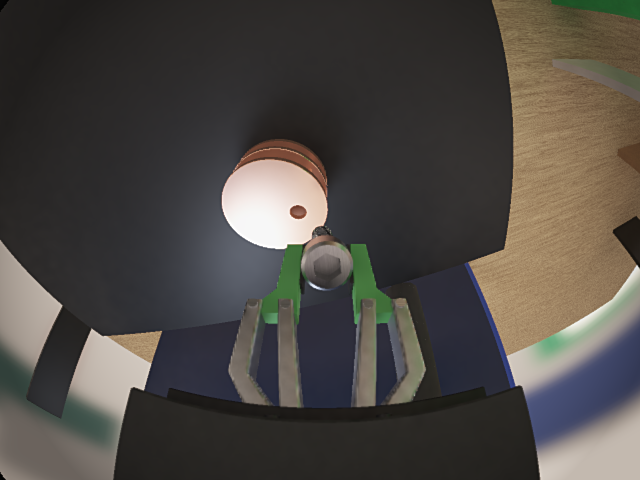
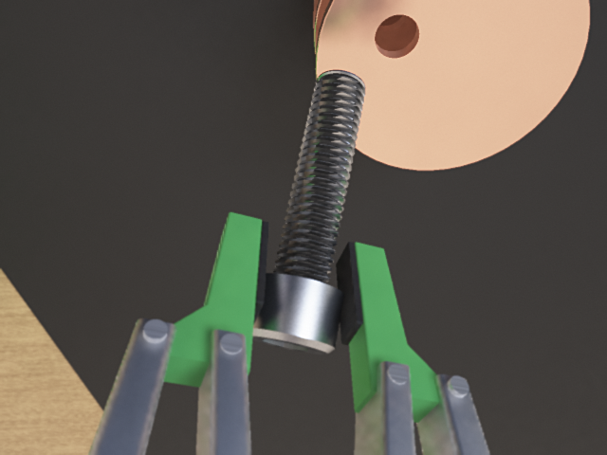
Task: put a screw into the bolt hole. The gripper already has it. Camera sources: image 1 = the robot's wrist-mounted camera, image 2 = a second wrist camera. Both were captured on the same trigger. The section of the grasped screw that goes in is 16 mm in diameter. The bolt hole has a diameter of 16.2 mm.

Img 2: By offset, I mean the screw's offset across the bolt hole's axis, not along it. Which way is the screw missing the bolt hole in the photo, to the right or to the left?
It's missing it to the left.

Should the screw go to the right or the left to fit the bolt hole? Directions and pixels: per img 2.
It should go to the right.

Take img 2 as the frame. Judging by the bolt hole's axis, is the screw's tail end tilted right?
No

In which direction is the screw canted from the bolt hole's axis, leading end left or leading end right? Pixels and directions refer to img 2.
Right

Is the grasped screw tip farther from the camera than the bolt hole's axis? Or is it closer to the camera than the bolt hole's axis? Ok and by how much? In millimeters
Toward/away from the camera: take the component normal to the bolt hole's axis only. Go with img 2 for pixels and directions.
8 mm closer

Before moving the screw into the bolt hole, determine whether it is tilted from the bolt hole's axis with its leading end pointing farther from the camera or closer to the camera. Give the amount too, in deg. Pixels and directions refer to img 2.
24° closer

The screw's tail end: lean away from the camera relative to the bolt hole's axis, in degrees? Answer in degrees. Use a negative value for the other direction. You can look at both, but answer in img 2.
24
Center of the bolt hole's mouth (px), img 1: [298, 212]
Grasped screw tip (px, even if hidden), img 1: [321, 235]
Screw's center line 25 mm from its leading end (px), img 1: [322, 242]
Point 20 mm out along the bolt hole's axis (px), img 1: [296, 226]
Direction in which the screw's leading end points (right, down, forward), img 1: [-0.05, -0.21, 0.98]
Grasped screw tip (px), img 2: [341, 84]
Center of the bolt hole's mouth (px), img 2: [397, 37]
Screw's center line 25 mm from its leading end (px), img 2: [326, 156]
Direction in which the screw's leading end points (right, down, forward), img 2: [0.20, -0.93, 0.31]
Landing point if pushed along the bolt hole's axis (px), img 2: [334, 33]
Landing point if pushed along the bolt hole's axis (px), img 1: [321, 206]

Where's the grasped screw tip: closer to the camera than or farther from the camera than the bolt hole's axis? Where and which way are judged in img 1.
Closer
